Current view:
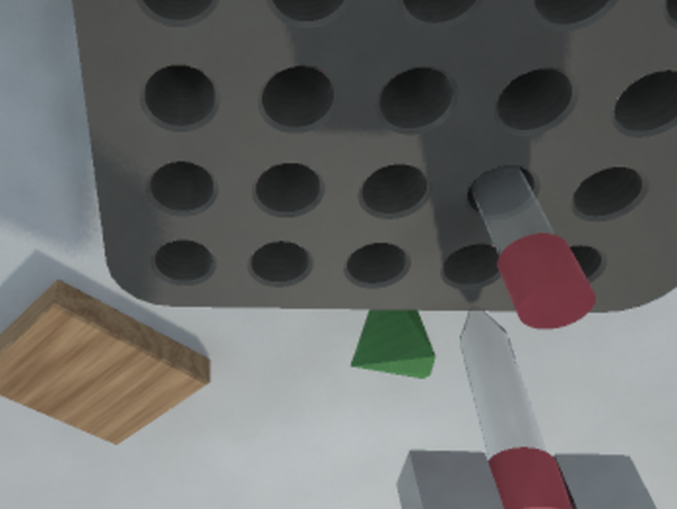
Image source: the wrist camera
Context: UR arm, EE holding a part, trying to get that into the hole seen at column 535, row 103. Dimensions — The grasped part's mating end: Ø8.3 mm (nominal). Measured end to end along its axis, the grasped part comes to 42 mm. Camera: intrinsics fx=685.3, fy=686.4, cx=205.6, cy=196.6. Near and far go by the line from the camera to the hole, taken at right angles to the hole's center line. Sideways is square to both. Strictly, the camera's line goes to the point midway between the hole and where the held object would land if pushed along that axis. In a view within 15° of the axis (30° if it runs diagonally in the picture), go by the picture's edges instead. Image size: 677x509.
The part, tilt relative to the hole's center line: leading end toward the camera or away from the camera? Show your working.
If it were straight, the part would be seen about 53° from end-on
It's seen about 46° from end-on
Its back end leans 53 - 46 = 7° toward the camera, so its leading end points away from the camera
Final answer: Away
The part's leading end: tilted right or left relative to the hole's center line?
Right
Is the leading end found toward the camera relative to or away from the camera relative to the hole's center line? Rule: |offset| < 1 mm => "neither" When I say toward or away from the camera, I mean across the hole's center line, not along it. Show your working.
Leading end at (475, 309), hole at (535, 103)
Gap along the axis ≈ 1.2 mm
Pushed straight in, it lands at (473, 304)
Its miss has a component of 163.7 px away from the camera
Scale that way ≈ 4.2 px/mm
Offset = 163.7 / 4.2 = 39.0 mm
Final answer: Away
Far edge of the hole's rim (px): (545, 128)
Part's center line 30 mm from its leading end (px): (515, 451)
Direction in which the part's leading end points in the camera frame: [0.11, -0.58, 0.81]
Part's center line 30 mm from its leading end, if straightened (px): (530, 462)
